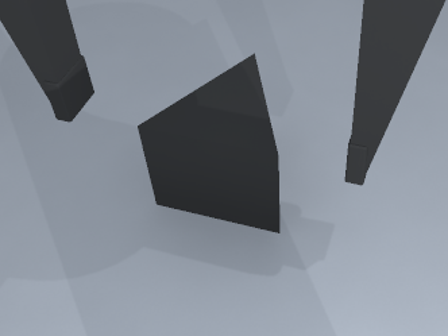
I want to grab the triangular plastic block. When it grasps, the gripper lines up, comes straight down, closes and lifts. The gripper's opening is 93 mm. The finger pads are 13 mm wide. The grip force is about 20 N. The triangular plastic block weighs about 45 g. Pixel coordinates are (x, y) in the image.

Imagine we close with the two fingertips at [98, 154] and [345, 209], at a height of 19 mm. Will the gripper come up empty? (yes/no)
no
